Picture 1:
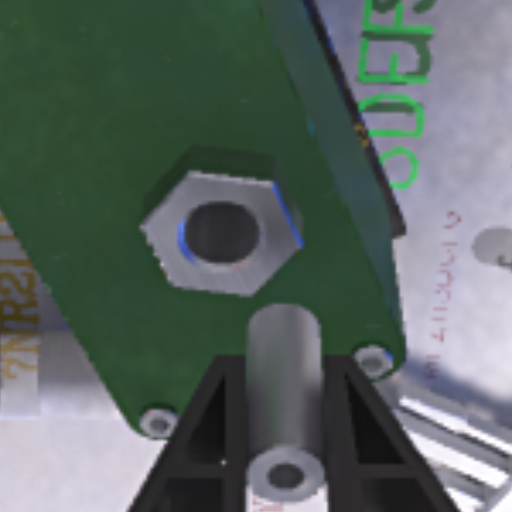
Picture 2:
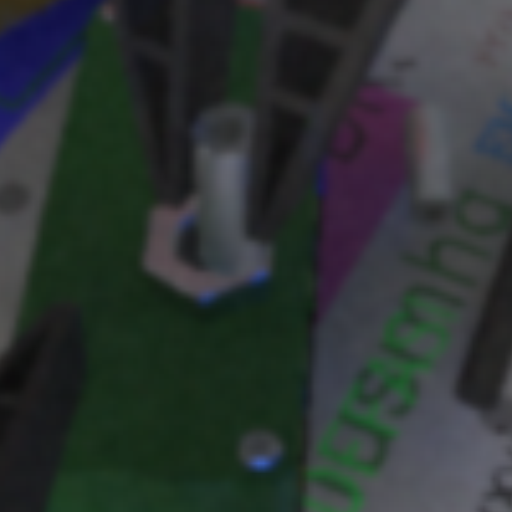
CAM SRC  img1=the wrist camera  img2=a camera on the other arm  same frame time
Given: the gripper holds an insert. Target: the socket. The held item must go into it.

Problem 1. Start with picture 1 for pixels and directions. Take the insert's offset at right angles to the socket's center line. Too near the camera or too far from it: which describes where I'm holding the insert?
Too far from it.
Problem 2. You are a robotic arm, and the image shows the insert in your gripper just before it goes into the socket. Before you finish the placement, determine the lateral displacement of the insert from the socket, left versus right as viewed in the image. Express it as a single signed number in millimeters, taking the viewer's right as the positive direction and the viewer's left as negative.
+8 mm
